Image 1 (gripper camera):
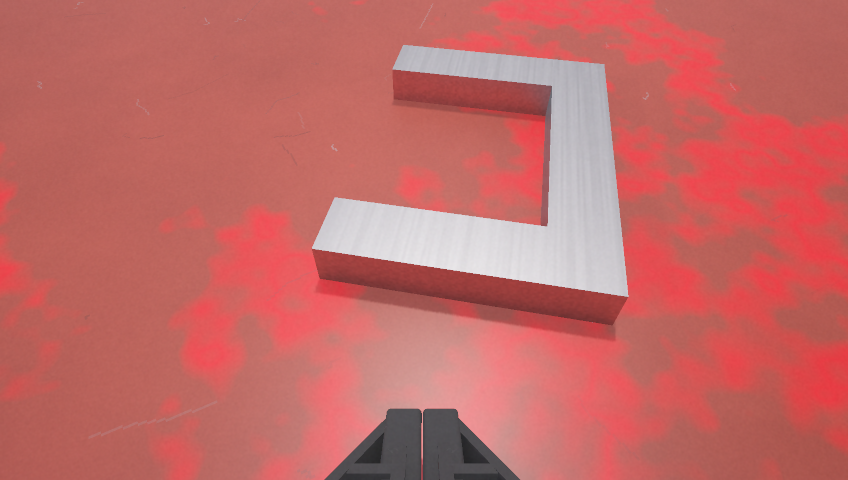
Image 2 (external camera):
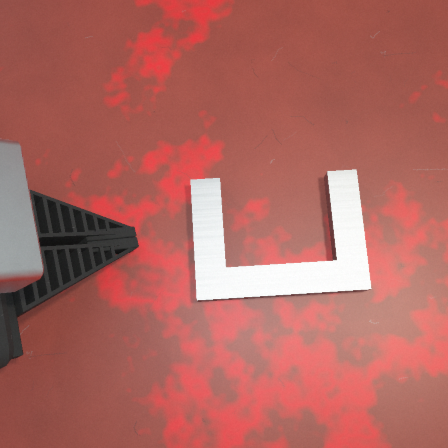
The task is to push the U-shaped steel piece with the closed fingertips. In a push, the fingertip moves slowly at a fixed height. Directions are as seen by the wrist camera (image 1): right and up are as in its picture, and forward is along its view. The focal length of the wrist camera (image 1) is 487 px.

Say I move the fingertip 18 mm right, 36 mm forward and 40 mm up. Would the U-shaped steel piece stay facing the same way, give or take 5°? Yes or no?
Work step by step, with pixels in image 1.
The push goes from (422, 439) to (490, 227).
In image 1, it goes mostly up.
The center of mass is at (512, 157).
The push's line passes through the center of mass.
Pushing up, through the center of mass, slides it with almost no turn.
Answer: Yes
